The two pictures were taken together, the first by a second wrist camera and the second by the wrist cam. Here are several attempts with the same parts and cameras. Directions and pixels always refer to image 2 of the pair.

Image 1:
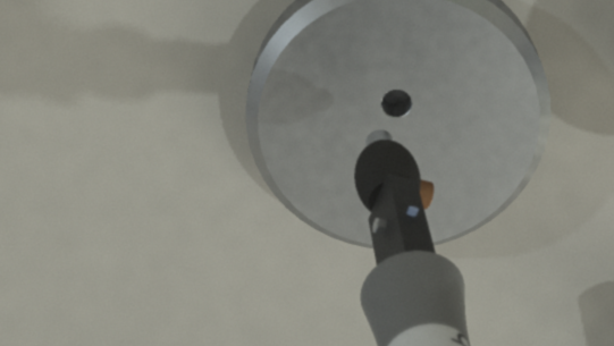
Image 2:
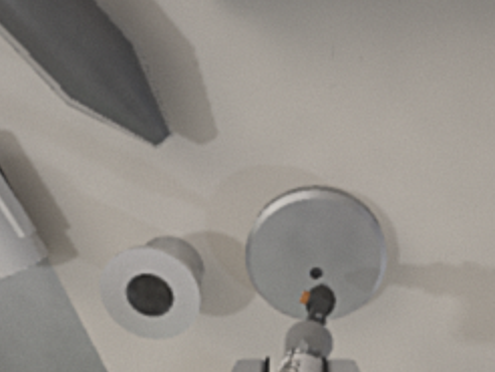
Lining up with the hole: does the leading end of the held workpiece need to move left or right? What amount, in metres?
left, 0.003 m
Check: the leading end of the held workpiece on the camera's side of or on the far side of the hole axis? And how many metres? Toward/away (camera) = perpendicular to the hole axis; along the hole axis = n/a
0.000 m
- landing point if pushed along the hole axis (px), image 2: (324, 273)
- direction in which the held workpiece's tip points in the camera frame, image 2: [0.16, -0.36, 0.92]

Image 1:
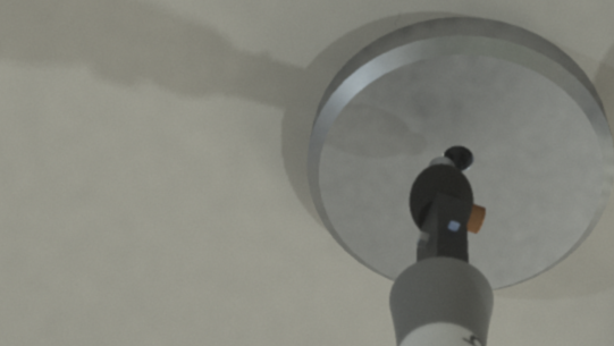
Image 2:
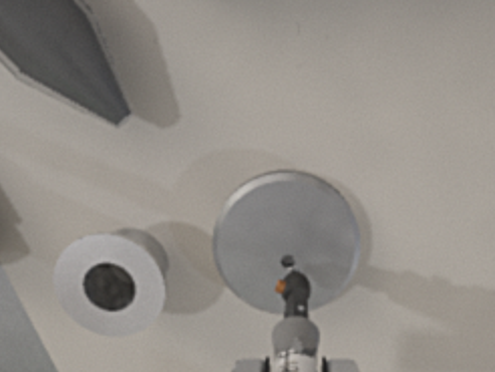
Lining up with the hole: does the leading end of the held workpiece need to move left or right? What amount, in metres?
left, 0.002 m
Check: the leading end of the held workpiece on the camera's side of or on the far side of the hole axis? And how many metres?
far side, 0.002 m
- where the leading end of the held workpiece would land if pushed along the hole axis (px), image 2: (295, 267)
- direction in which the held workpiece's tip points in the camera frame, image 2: [0.00, -0.45, 0.89]

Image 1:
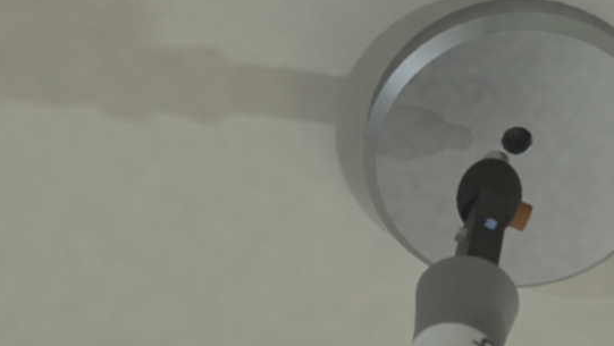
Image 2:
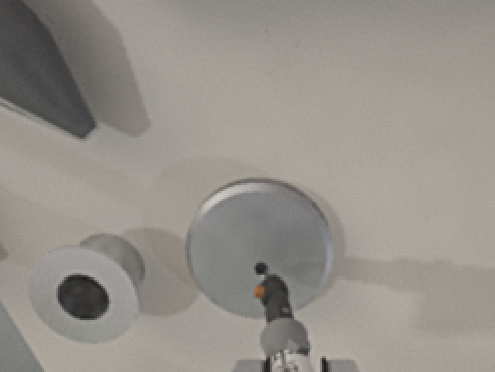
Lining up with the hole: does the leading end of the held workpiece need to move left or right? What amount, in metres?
left, 0.003 m
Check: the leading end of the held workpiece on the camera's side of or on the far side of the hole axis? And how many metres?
camera's side, 0.001 m
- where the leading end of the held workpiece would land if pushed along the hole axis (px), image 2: (271, 269)
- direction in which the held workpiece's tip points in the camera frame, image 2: [-0.14, -0.43, 0.89]

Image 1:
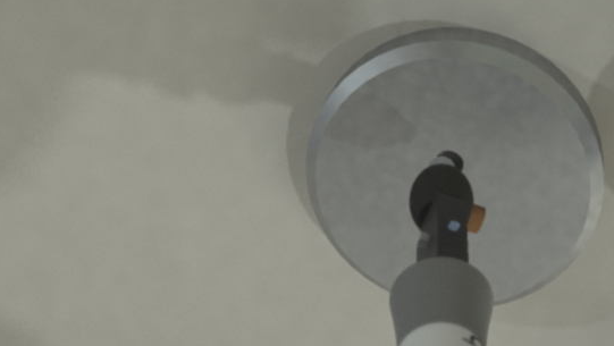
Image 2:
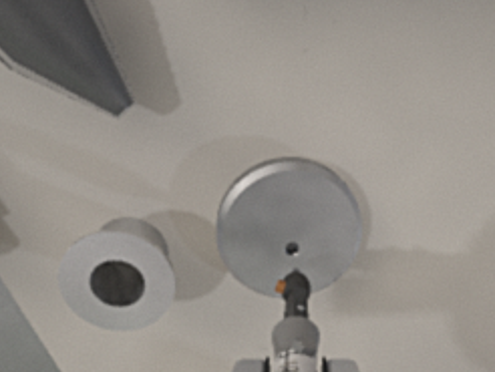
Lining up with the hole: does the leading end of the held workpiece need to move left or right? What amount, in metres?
right, 0.001 m
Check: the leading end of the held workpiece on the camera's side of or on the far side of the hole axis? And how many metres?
far side, 0.004 m
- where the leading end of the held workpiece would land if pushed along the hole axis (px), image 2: (292, 260)
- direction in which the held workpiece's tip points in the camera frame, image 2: [0.00, -0.45, 0.89]
